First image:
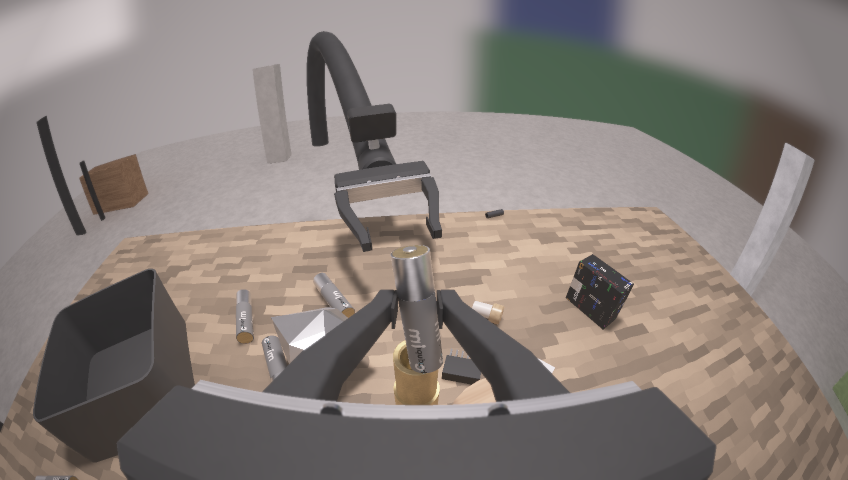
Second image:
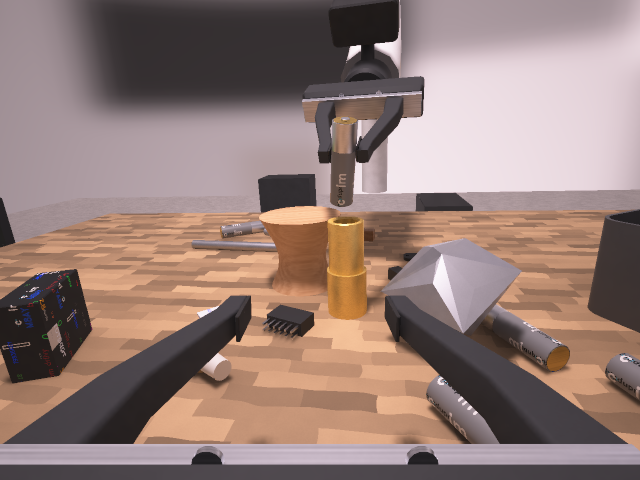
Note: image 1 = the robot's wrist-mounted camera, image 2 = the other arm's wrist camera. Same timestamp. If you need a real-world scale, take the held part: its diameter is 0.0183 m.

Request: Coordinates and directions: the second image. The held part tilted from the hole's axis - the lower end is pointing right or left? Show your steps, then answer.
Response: Lower end at (341, 201)
50 mm back along its center line: (344, 140)
If it were straight, that would be at (339, 137)
The difference has a component of 4.3 px right
At about 1.35 px/mm, that's 4.3 / 1.35 = 3.2 mm
Its rear end leans asin(3.2 / 50) = 4° that way, so its lower end points left
Answer: Left

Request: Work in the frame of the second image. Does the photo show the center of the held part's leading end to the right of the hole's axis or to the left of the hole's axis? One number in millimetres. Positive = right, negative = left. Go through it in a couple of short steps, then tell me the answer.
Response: Lower end at (341, 201), hole at (345, 220)
Gap along the axis ≈ 12.0 mm
Pushed straight in, it lands at (341, 216)
Its miss has a component of 3.8 px left
Scale that way ≈ 1.26 px/mm
Offset = 3.8 / 1.26 = 3.0 mm
Answer: -3.0

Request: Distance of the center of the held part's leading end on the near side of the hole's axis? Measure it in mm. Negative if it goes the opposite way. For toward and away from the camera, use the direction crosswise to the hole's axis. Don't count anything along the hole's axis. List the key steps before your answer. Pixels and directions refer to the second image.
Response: The second image: lower end at (341, 201), hole at (345, 220)
The first image: lower end at (426, 362), hole at (416, 355)
Let g be the gap along the axis, d the offset away from the second image's camera, and s the offset to the right in the second image
s ≈ -3.0 mm
In the second image it looks 15.1 mm out along the axis: 0.97 g + 0.24 d = 15.1
In the first image it looks -4.1 mm out along the axis: 0.57 g - 0.81 d - 0.15 s = -4.1
Solving: g = 12.1 mm, d = 14.1 mm
Answer: -14.1

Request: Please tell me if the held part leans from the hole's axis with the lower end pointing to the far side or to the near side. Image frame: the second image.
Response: Far side
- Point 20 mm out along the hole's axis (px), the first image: (415, 335)
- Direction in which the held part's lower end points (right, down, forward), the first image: [0.13, 0.95, 0.29]
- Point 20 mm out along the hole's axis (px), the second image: (345, 194)
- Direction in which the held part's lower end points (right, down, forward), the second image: [-0.01, 0.82, 0.58]
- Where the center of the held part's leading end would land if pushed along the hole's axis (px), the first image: (426, 374)

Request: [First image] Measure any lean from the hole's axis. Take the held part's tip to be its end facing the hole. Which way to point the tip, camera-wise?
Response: Away from the camera.

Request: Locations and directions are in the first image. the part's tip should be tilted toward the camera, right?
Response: no

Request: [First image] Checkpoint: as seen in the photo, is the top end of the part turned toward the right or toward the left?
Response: left

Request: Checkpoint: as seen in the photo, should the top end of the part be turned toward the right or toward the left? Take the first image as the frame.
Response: right

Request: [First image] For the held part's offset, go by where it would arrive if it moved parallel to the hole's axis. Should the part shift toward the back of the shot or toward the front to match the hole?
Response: Toward the back

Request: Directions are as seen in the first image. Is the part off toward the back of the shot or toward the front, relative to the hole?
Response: Toward the front
